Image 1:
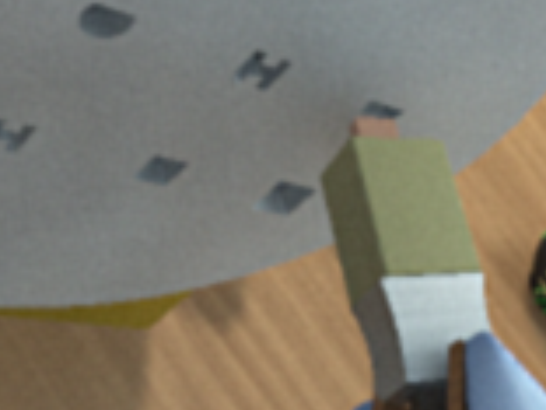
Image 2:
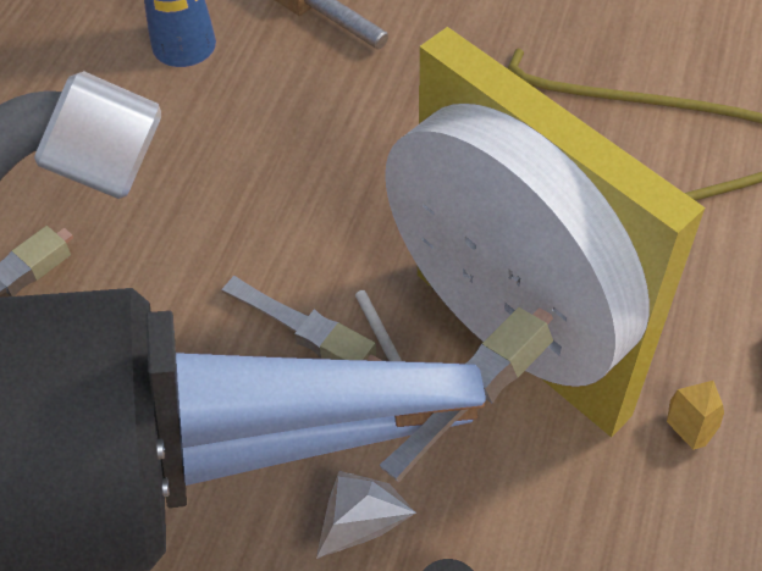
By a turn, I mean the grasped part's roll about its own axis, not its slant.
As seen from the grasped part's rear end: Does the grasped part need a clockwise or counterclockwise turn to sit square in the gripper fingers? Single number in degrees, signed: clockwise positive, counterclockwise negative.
31
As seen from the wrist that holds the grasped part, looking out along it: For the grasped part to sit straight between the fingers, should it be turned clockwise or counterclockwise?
clockwise
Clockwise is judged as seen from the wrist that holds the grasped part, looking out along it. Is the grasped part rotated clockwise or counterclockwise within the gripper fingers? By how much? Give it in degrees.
31° counterclockwise
